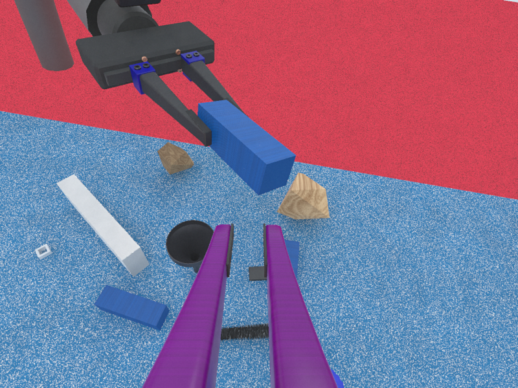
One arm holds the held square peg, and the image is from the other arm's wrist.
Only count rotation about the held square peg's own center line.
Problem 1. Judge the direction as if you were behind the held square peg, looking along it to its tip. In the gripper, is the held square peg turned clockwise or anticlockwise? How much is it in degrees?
anticlockwise, 10 degrees
